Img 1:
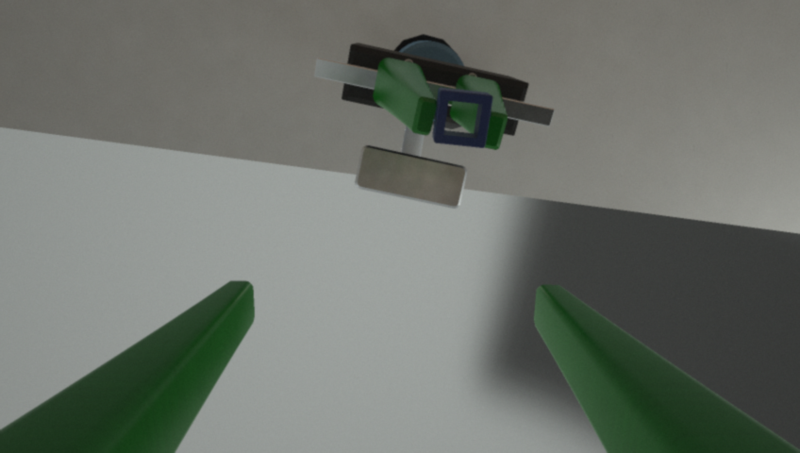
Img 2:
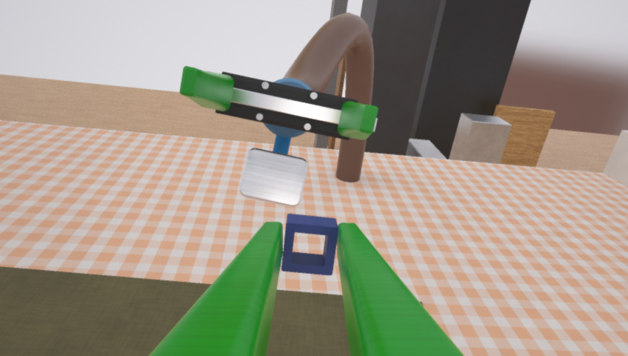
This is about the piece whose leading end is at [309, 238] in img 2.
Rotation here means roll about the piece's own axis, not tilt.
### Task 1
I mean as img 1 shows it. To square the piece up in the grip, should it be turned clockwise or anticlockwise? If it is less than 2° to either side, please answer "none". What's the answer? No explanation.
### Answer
clockwise

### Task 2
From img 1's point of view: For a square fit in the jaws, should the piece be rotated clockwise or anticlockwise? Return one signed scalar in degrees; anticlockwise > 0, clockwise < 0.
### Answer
-6
